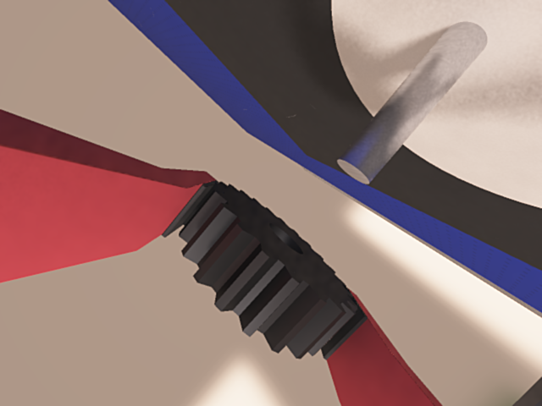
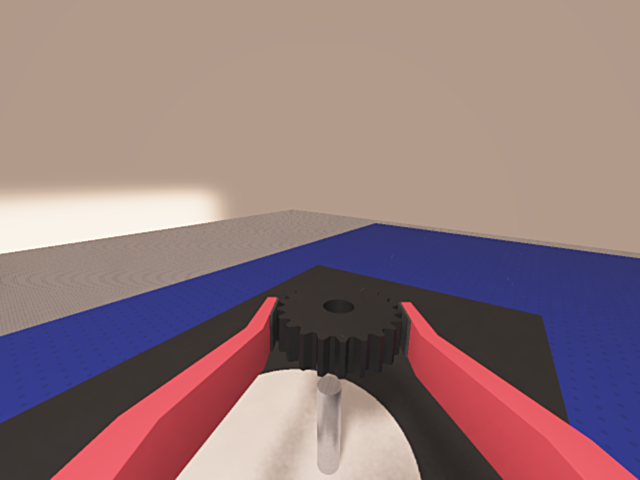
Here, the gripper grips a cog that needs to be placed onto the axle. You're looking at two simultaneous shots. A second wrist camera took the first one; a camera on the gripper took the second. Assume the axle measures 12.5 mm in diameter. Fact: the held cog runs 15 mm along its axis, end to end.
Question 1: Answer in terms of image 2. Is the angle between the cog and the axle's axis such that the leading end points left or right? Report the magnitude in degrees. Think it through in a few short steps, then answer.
Leading end at (337, 336)
10 mm back along its center line: (338, 317)
If it were straight, that would be at (337, 317)
The difference has a component of 0.4 px right
At about 2.18 px/mm, that's 0.4 / 2.18 = 0.2 mm
Its tail end leans asin(0.2 / 10) = 1° that way, so its leading end points left
Final answer: 1 deg left

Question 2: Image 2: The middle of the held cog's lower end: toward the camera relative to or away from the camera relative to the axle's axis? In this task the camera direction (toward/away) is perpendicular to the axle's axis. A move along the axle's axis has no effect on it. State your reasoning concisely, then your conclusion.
Image 2: leading end at (337, 336), axle at (329, 385)
Image 1: leading end at (286, 238), axle at (352, 171)
Let g be the gap along the axis, d the offset away from image 2's camera, and s the offset to the right in image 2
s ≈ 3.6 mm
In image 2 it looks 20.1 mm out along the axis: 0.74 g + 0.68 d - 0.01 s = 20.1
In image 1 it looks 28.3 mm out along the axis: 0.97 g + 0.23 d - 0.08 s = 28.3
Solving: g = 30.3 mm, d = -3.3 mm
Final answer: Toward

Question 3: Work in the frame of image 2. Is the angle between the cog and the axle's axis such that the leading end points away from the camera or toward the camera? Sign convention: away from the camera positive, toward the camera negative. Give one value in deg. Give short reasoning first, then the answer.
Leading end at (337, 336)
10 mm back along its center line: (338, 317)
If it were straight, that would be at (337, 317)
The difference has a component of 0.4 px away from the camera
At about 1.14 px/mm, that's 0.4 / 1.14 = 0.4 mm
Its tail end leans asin(0.4 / 10) = 2° that way, so its leading end points toward the camera
Final answer: -2

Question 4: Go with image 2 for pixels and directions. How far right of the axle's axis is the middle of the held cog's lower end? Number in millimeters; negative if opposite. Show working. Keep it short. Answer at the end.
Leading end at (337, 336), axle at (329, 385)
Gap along the axis ≈ 30.1 mm
Pushed straight on, it lands at (336, 390)
Its miss has a component of 7.2 px right
Scale that way ≈ 2.0 px/mm
Offset = 7.2 / 2.0 = 3.6 mm
Final answer: 3.6
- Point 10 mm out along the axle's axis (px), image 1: (332, 195)
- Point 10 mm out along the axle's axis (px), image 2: (329, 368)
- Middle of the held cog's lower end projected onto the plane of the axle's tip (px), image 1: (348, 164)
